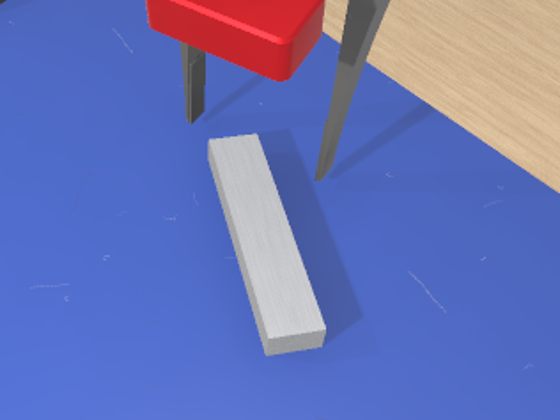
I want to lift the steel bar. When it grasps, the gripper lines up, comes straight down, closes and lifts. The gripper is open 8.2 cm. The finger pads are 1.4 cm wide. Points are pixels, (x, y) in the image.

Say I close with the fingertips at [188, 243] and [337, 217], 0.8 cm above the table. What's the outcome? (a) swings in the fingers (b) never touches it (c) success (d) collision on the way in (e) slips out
c
